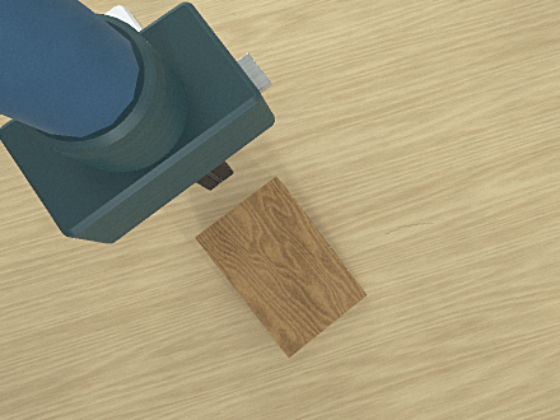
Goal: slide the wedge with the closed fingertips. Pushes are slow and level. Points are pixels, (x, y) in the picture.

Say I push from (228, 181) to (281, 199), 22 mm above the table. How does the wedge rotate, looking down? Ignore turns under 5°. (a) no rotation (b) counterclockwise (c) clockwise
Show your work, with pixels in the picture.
In the picture, it goes mostly right.
The center of mass is at (272, 251).
The push's line passes above the center of mass.
Pushing right, above the center of mass, turns it clockwise.
Answer: c
